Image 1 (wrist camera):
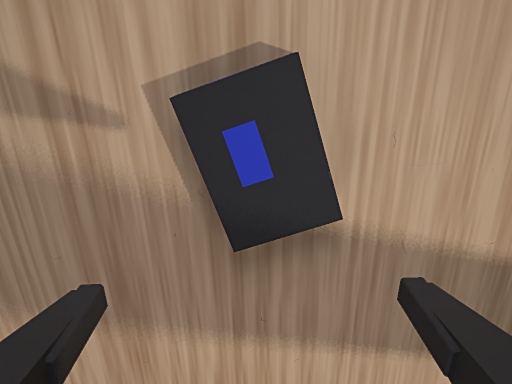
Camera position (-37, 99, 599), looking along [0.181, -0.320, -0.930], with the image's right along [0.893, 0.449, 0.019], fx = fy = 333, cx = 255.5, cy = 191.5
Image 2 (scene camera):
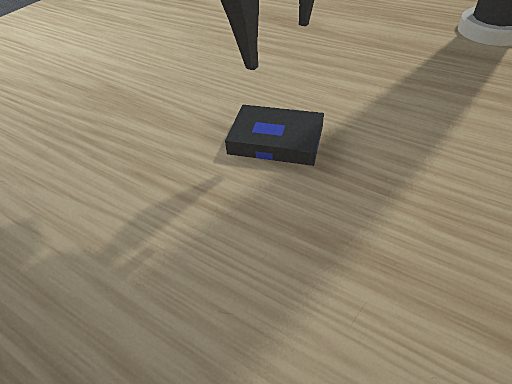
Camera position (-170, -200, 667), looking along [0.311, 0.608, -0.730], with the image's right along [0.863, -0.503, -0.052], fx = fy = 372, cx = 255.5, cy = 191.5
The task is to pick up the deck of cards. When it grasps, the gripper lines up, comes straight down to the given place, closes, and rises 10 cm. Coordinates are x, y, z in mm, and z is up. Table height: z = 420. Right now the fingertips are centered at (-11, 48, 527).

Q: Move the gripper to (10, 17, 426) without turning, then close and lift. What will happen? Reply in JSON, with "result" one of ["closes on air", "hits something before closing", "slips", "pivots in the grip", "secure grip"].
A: {"result": "slips"}

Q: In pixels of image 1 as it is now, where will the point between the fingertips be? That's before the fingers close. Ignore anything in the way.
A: (258, 232)

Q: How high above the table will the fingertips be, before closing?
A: 6 mm

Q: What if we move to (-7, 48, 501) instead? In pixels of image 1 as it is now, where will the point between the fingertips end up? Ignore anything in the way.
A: (260, 245)

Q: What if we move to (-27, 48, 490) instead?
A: (211, 208)
